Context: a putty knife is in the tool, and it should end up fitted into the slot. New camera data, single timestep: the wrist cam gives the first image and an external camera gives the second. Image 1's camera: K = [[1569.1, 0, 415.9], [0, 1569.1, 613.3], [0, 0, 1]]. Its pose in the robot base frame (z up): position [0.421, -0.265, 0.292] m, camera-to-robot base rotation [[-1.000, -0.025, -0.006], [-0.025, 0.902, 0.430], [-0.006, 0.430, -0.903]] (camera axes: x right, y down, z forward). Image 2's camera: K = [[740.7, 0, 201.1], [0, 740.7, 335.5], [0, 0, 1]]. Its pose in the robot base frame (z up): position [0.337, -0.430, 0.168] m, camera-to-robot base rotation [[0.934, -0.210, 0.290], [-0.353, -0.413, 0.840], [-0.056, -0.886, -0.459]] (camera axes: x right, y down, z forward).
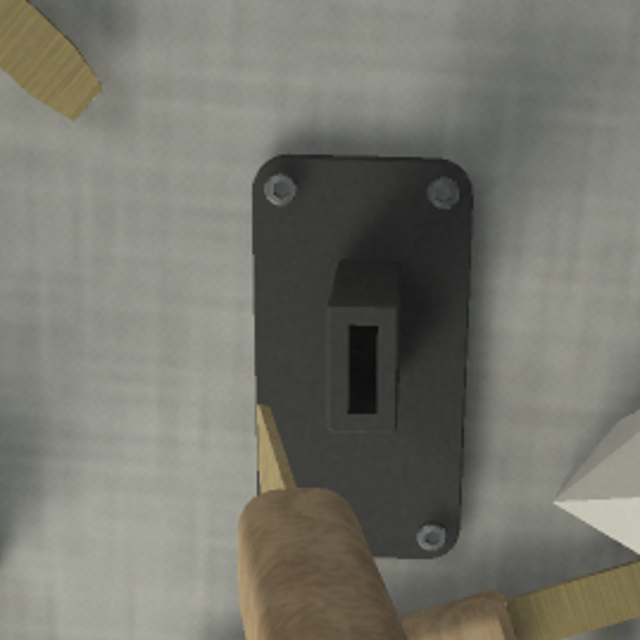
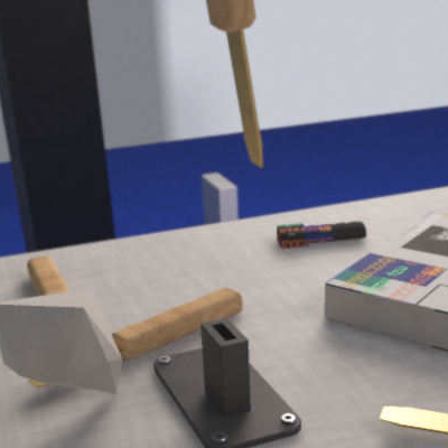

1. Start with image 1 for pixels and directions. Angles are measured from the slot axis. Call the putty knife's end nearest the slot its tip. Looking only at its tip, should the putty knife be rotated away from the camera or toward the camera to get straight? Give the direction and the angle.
Toward the camera, 5.3°

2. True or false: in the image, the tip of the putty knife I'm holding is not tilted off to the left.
False

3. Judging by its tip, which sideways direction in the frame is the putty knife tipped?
Left

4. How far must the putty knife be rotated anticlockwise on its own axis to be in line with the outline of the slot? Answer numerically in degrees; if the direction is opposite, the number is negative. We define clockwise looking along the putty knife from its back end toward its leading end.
0.0

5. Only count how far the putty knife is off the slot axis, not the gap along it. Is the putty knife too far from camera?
No
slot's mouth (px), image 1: (362, 370)
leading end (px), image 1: (260, 435)
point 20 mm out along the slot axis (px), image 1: (358, 407)
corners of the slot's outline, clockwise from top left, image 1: (348, 325), (377, 325), (376, 414), (347, 413)
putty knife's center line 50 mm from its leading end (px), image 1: (300, 574)
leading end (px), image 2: (256, 164)
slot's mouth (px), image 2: (223, 331)
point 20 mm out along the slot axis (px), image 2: (221, 284)
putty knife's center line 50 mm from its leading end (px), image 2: (231, 10)
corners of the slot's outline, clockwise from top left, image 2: (211, 325), (222, 322), (237, 338), (225, 341)
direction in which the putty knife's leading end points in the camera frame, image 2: [0.20, 0.81, 0.55]
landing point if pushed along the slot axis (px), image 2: (260, 337)
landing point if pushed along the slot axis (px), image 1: (298, 302)

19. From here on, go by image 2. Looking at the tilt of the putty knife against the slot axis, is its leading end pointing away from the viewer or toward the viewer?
away

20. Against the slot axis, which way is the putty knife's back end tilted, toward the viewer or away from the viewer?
toward
